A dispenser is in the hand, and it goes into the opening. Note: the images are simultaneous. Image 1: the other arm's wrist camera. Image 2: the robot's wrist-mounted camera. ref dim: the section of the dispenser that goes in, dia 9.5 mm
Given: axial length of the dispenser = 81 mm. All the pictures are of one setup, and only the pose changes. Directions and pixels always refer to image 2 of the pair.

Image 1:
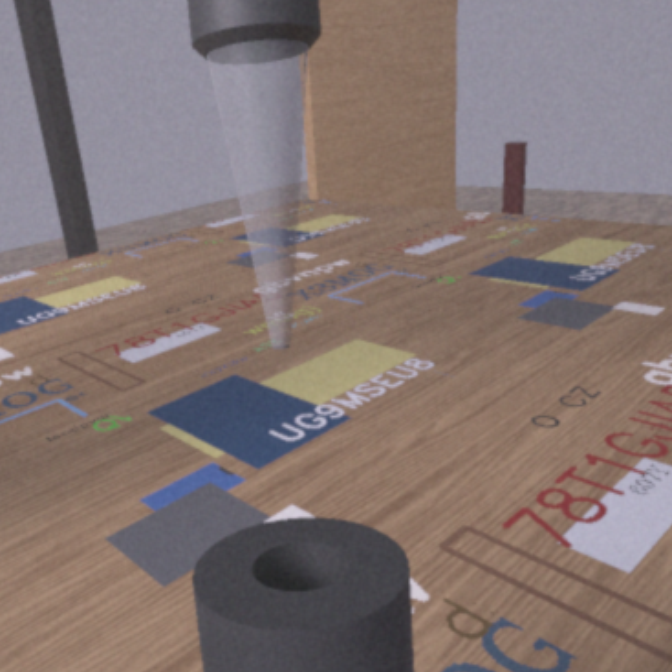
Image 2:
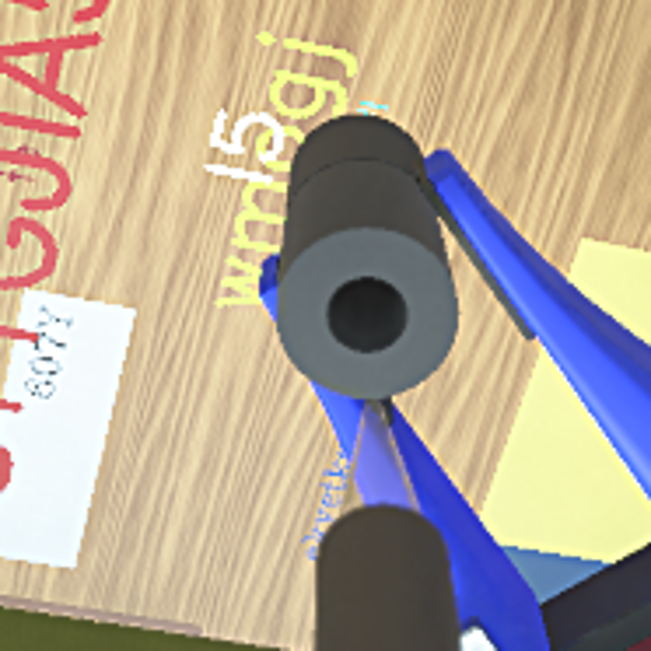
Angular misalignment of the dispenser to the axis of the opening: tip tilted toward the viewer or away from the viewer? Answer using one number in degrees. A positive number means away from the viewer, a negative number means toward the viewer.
0
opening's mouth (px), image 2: (367, 315)

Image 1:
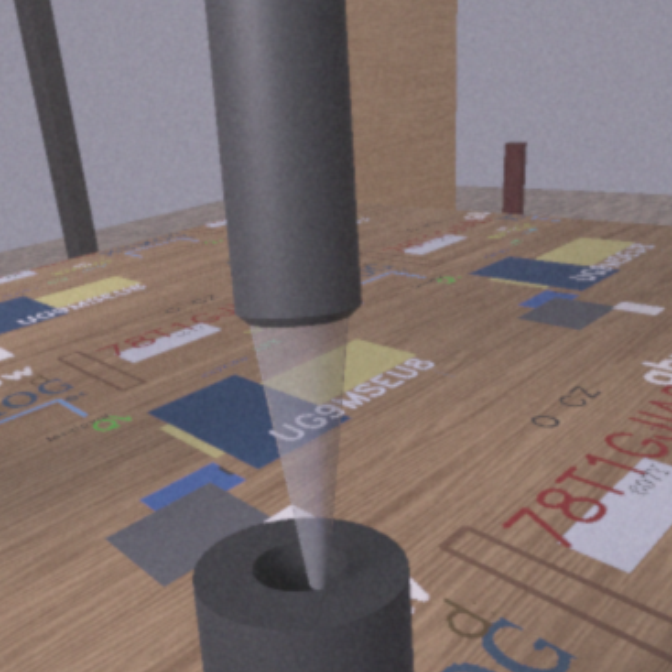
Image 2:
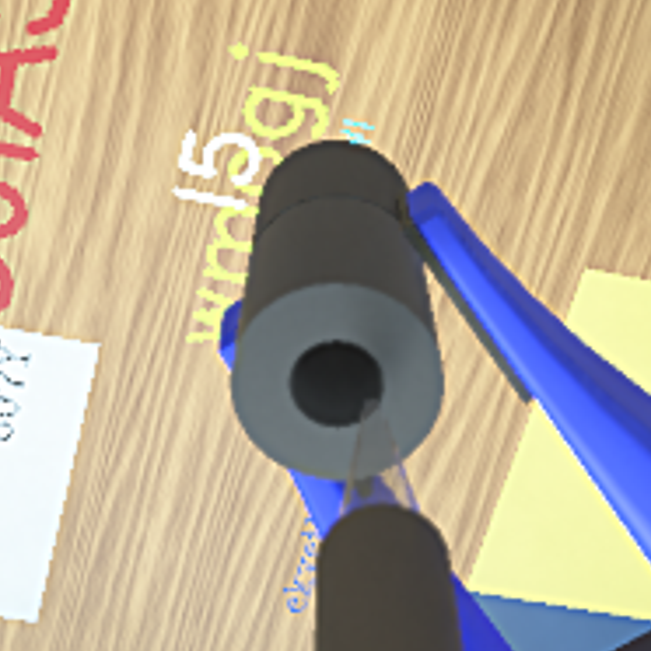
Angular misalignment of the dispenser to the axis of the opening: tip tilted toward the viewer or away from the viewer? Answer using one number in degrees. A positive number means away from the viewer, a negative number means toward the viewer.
0
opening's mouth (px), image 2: (336, 384)

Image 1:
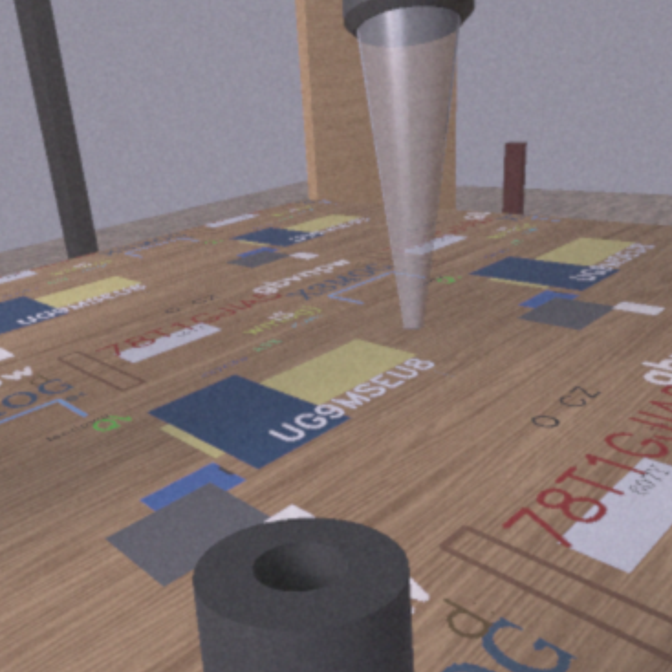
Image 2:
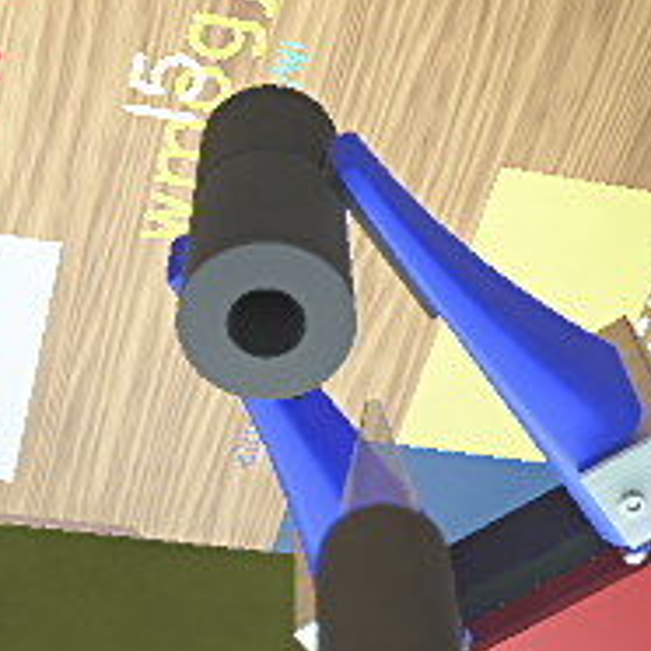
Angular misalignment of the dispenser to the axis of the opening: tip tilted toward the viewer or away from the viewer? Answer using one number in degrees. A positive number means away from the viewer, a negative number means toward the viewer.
7
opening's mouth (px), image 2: (266, 323)

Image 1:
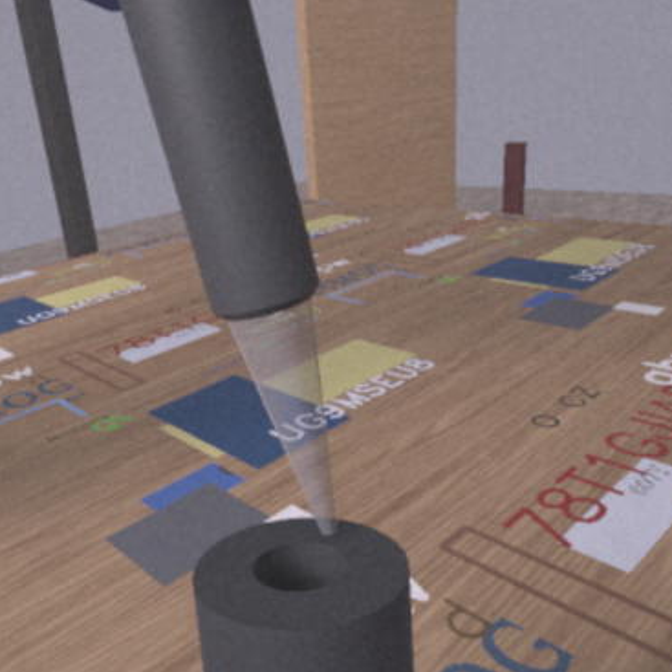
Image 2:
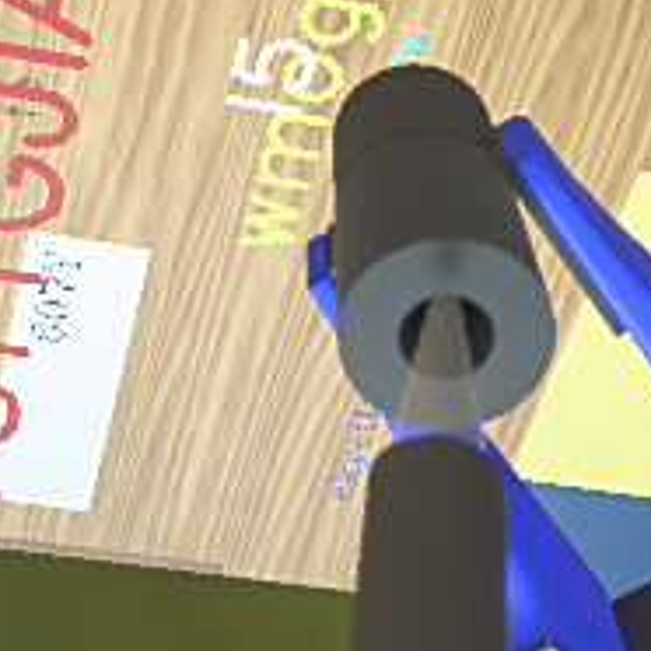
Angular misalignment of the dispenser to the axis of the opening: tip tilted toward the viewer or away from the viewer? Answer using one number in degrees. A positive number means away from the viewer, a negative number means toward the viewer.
-7
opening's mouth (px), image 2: (446, 337)

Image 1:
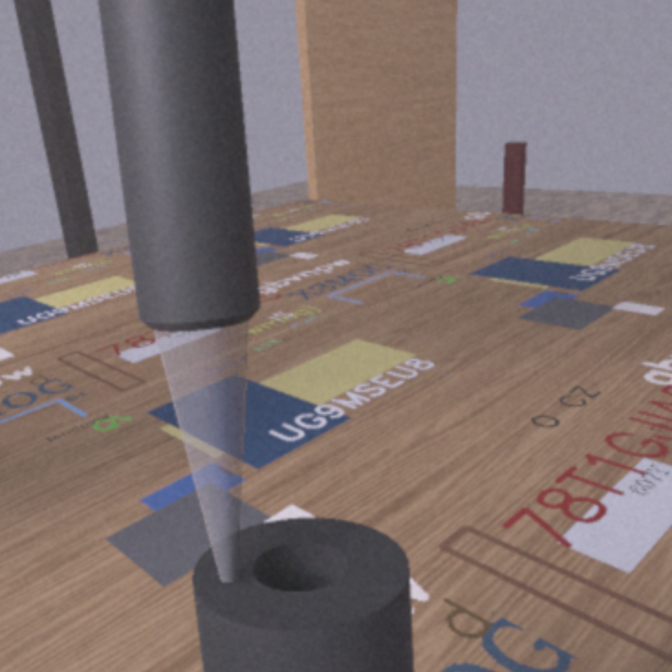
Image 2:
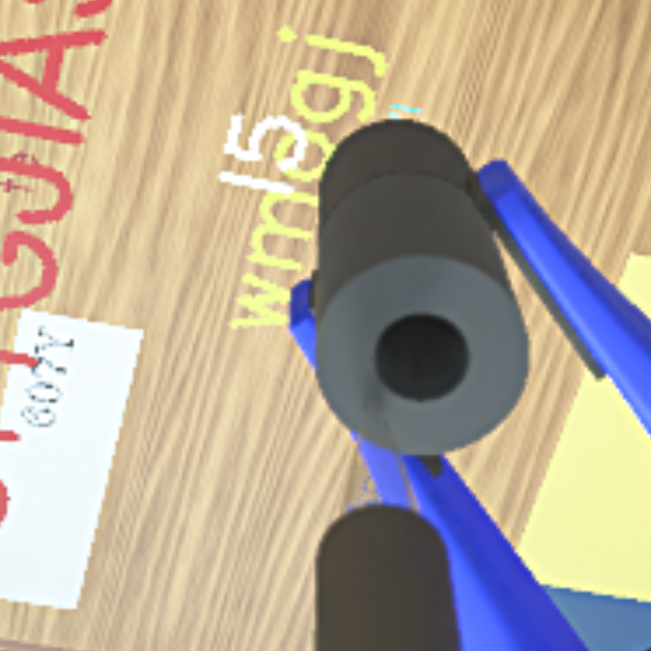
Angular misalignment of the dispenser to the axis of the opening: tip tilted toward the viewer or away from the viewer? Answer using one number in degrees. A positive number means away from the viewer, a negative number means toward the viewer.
0
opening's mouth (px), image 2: (421, 357)
